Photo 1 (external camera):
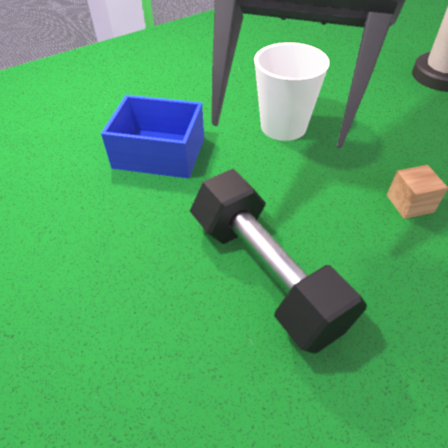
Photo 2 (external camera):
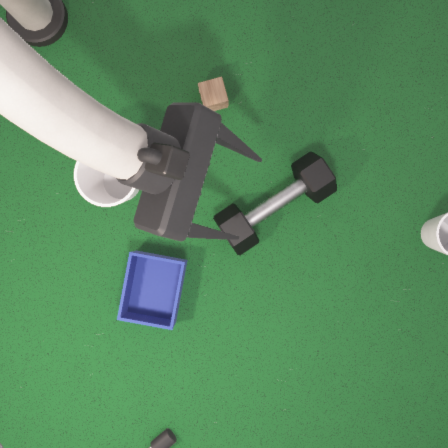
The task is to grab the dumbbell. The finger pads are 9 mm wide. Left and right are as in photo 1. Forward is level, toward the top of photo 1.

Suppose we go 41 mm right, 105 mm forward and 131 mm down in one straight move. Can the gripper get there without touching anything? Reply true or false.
false
